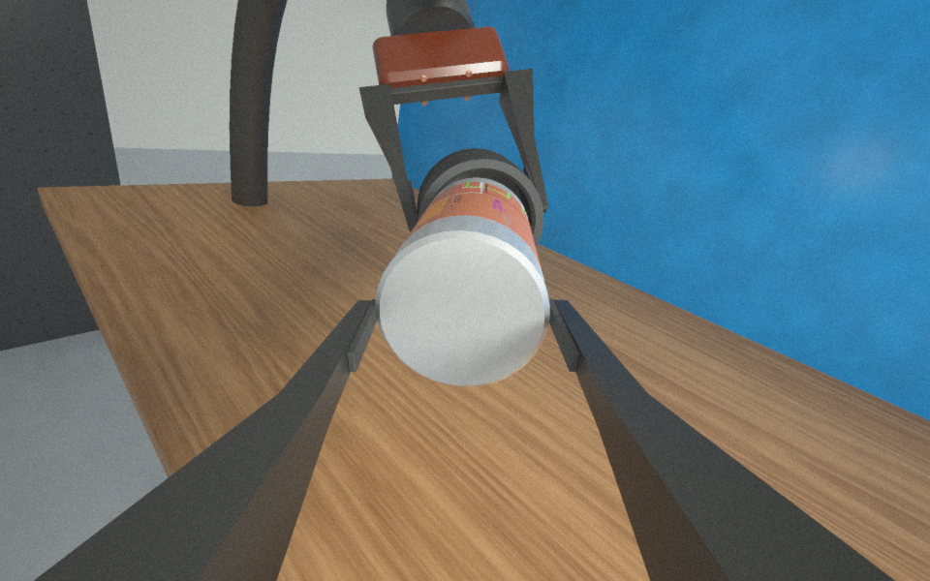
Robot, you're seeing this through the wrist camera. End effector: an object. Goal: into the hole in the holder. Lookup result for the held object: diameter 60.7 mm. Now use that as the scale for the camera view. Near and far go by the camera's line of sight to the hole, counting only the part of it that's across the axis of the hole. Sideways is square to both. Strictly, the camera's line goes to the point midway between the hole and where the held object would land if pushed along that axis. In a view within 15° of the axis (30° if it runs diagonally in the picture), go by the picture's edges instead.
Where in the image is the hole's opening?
x=481, y=224
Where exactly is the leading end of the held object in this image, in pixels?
x=476, y=230
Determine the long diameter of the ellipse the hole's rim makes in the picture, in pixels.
104
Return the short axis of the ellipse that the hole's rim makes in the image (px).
99
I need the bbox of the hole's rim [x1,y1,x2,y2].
[430, 172, 532, 272]
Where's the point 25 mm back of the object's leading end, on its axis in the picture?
x=473, y=243
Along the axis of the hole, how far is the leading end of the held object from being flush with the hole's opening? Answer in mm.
12.9 mm
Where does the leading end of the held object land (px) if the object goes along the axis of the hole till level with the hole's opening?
x=473, y=224
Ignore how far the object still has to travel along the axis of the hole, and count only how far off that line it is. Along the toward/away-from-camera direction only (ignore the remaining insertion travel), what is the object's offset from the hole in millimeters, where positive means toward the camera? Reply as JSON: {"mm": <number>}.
{"mm": 2.1}
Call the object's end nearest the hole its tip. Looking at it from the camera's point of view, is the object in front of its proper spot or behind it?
front
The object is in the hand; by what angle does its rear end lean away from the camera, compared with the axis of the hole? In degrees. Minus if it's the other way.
-4
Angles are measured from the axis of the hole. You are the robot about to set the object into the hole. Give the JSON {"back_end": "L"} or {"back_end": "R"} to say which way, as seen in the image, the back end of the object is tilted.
{"back_end": "L"}
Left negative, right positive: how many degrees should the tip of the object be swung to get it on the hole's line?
-8°
